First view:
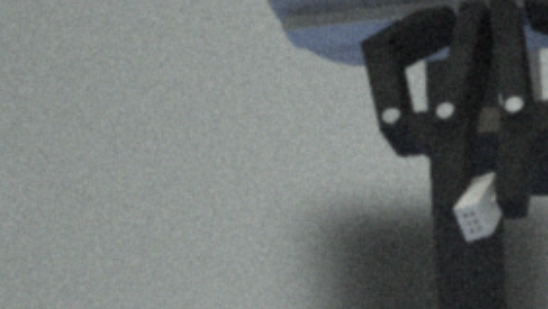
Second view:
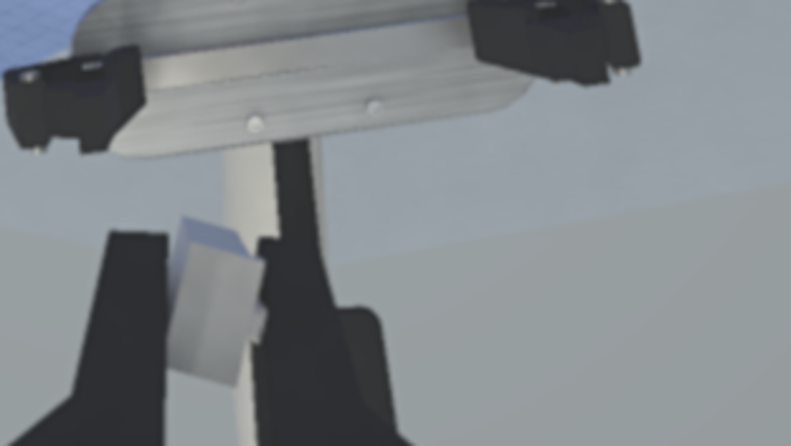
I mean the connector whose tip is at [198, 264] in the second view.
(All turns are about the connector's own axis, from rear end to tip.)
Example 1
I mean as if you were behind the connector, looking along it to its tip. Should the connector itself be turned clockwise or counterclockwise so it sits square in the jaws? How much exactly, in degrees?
counterclockwise, 12.3 degrees
